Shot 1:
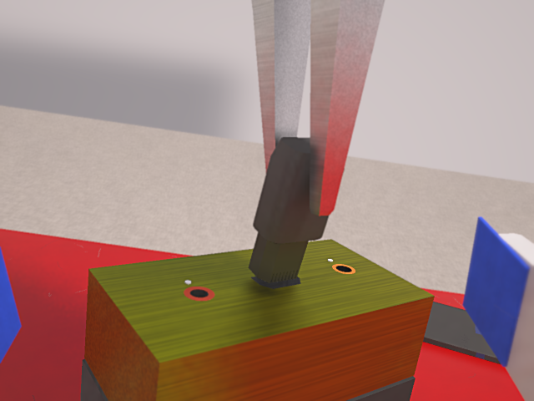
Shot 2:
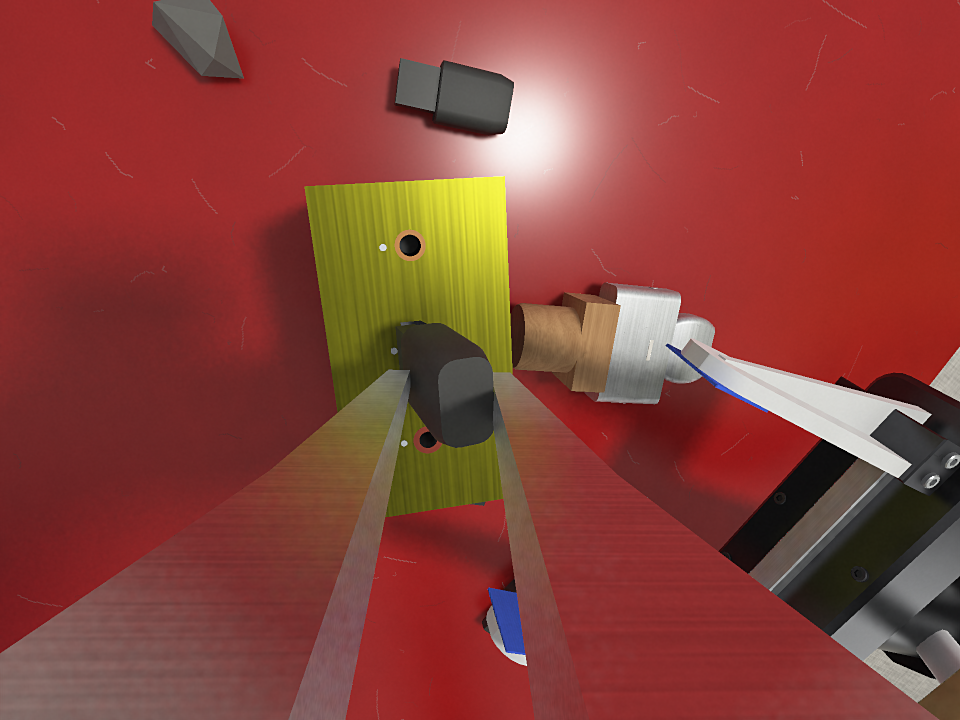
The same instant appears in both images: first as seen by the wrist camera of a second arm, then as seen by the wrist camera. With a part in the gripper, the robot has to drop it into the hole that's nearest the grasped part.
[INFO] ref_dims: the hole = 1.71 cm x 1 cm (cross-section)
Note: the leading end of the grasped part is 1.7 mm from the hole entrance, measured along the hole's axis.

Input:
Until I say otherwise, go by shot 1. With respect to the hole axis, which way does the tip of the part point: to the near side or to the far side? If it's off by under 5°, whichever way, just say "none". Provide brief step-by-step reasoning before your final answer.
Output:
If it were straight, the part would be seen about 66° from end-on
It's seen about 59° from end-on
Its back end leans 66 - 59 = 7° to the near side, so its tip points to the far side
So: Far side
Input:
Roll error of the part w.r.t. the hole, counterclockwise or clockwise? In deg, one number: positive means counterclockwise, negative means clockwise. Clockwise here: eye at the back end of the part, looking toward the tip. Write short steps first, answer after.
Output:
Across its tip, its midline runs from (255, 276) to (294, 270)
Matched to the hole, that would run from (255, 276) to (294, 270)
So it's rolled about 0°
So: 0
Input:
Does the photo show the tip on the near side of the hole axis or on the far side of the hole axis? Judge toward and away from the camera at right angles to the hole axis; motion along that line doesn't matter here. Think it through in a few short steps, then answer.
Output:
Shot 1: tip at (275, 273), hole at (278, 280)
Shot 2: tip at (413, 351), hole at (419, 348)
Let g be the gap along the axis, d the offset away from shot 1's camera, and s the offset to the right in shot 1
s ≈ -1.5 mm
In shot 1 it looks 2.1 mm out along the axis: 0.91 g + 0.41 d = 2.1
In shot 2 it looks 0.3 mm out along the axis: 0.27 g - 0.76 d - 0.6 s = 0.3
Solving: g = 1.7 mm, d = 1.4 mm
So: Far side
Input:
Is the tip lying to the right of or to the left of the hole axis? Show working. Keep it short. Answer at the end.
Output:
Tip at (275, 273), hole at (278, 280)
Gap along the axis ≈ 1.7 mm
Pushed straight in, it lands at (274, 277)
Its miss has a component of 4.4 px left
Scale that way ≈ 2.89 px/mm
Offset = 4.4 / 2.89 = 1.5 mm
So: Left
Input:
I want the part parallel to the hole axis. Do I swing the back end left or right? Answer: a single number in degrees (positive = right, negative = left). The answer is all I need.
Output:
-6
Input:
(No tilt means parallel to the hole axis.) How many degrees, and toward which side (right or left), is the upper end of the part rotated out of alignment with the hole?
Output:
6° to the right
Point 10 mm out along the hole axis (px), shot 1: (282, 253)
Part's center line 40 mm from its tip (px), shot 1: (306, 168)
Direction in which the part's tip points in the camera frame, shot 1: [-0.24, 0.88, 0.42]
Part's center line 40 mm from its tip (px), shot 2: (455, 391)
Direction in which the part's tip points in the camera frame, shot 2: [-0.36, -0.25, 0.90]
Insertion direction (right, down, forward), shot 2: [-0.19, -0.28, 0.94]
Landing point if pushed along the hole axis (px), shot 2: (413, 349)
